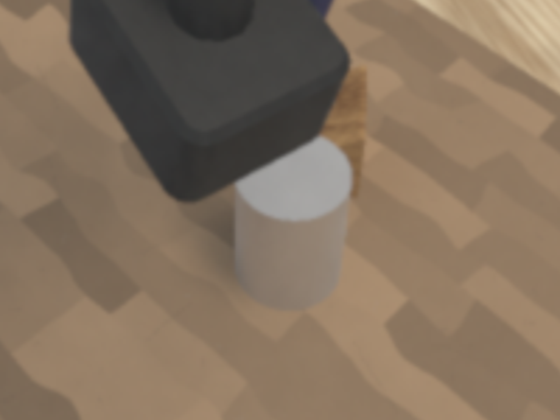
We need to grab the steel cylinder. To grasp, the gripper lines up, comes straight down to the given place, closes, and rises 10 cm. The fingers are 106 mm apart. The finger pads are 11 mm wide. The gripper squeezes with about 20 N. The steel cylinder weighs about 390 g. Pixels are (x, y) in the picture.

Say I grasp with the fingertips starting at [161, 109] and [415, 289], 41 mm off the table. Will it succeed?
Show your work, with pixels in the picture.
Way in: clear.
The fingers overlap it by 8 mm from their tips.
Width at the pads: 36 mm
Once gripped, the pads press on it head-on.
Weight: about 390 g
Center of mass: [290, 222], 3 mm horizontally from the middle of where it's gripped
The pads can hold that.
Answer: Yes
